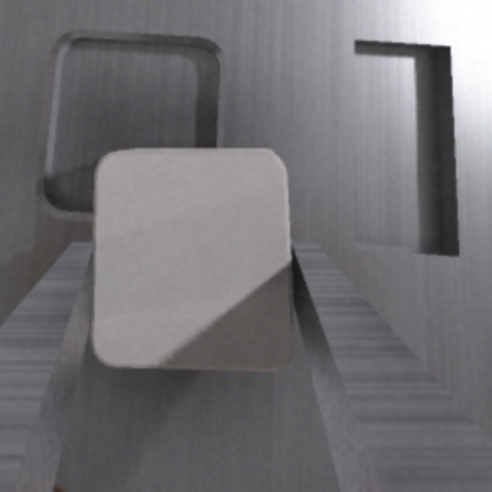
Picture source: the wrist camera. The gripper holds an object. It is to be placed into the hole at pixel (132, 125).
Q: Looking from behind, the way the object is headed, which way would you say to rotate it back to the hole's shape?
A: Clockwise.
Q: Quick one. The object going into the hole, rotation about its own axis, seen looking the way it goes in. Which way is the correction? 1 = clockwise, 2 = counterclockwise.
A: 1
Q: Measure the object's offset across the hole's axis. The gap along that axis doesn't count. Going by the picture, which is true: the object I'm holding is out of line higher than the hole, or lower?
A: lower
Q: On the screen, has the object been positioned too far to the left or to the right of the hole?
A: It has been positioned too far to the right.
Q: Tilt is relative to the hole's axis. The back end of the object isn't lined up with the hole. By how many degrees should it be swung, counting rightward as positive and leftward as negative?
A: +5.1°
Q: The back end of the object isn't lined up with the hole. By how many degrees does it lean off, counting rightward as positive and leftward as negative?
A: -5.1°
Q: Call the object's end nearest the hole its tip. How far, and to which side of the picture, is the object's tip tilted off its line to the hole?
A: 5.1° to the right
